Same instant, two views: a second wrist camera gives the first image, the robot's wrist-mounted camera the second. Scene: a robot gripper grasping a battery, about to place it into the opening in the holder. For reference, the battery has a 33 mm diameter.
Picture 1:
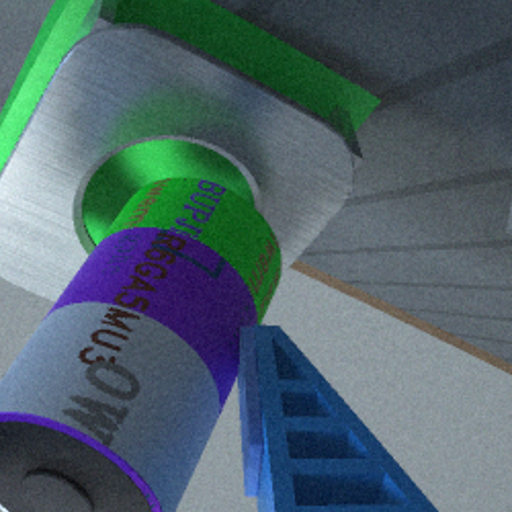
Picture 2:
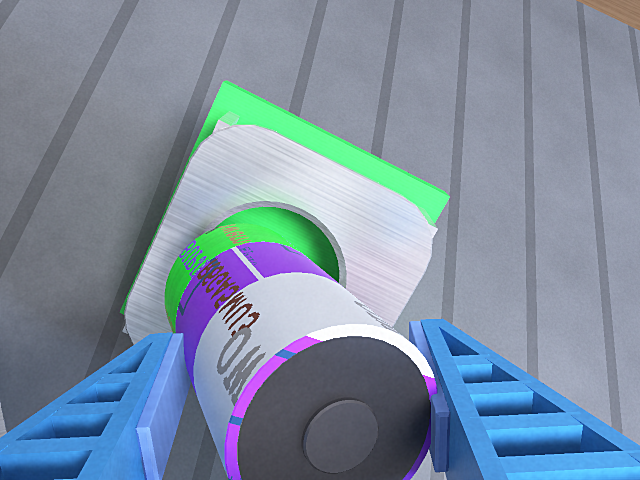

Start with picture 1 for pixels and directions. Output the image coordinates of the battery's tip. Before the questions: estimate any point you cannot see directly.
x=199, y=249
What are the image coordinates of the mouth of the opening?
x=168, y=217
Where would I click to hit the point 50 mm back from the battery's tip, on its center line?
x=90, y=439
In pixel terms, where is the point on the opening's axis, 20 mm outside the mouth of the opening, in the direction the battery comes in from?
x=166, y=282
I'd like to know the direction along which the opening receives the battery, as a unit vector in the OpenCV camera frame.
[0.02, -0.70, 0.71]
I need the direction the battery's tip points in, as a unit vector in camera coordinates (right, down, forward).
[0.36, -0.66, 0.66]
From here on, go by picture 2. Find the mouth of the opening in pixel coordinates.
x=267, y=278
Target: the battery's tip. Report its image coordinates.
x=237, y=292
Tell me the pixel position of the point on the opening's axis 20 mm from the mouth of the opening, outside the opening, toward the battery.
x=261, y=310
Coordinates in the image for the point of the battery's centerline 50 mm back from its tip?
x=312, y=396
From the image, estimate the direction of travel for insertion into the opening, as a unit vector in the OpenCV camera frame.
[-0.01, -0.29, 0.96]
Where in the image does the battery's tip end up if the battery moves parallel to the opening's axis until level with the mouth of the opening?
x=242, y=278
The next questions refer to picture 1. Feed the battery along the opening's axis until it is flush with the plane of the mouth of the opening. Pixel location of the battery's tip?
x=199, y=219
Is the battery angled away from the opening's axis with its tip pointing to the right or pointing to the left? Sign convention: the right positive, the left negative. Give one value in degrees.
20.2
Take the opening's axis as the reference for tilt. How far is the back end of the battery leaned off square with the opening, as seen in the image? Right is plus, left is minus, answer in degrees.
-20.2°
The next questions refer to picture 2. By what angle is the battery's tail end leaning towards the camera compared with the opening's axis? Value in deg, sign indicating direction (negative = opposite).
6.6
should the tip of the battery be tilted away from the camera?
no
